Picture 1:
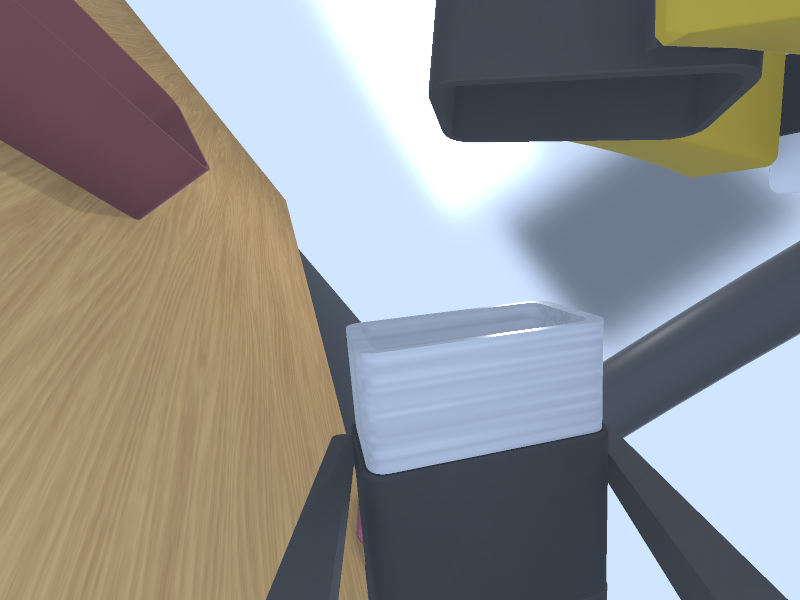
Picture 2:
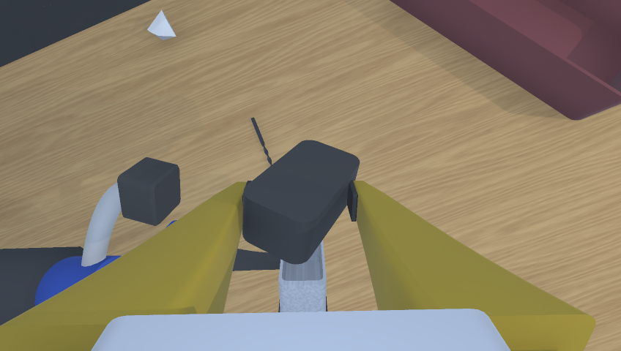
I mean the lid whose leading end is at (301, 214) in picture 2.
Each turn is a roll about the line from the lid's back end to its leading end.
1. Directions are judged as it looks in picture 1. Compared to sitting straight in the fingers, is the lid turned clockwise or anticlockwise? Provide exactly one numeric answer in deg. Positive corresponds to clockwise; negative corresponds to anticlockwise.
-28.9
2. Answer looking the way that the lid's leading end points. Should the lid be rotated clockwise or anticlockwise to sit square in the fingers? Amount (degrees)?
28.9° anticlockwise
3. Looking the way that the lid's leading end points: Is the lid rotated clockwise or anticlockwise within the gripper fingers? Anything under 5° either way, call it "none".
clockwise
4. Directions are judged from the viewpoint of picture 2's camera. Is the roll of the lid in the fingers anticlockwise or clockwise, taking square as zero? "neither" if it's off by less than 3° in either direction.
clockwise
